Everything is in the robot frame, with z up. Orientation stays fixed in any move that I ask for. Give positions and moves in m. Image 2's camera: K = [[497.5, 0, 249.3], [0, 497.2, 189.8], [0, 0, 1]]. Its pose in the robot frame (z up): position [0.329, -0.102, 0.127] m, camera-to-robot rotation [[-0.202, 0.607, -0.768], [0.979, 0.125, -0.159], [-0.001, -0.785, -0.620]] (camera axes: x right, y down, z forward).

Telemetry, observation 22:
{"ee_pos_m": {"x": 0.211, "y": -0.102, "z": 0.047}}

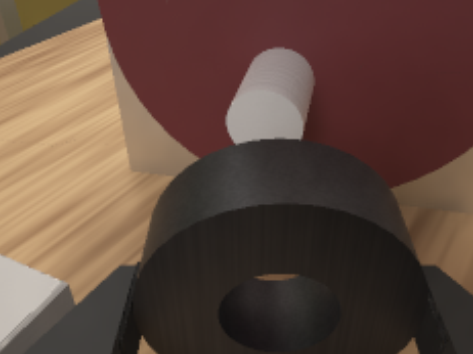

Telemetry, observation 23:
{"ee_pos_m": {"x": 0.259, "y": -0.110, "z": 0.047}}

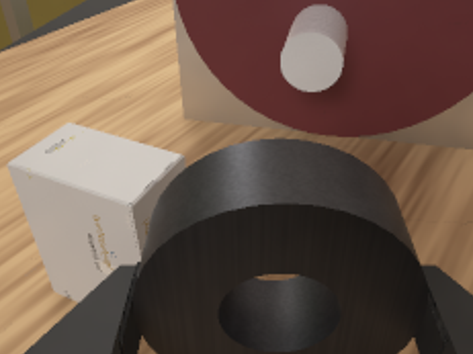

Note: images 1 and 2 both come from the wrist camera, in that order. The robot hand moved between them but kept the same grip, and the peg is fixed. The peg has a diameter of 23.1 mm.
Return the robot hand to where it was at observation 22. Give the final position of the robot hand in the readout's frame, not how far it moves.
{"x": 0.211, "y": -0.102, "z": 0.047}
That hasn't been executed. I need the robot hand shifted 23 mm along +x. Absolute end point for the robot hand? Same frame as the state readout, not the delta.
{"x": 0.282, "y": -0.110, "z": 0.047}
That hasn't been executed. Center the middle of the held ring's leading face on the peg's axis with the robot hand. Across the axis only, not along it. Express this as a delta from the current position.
{"x": 0.000, "y": -0.002, "z": 0.001}
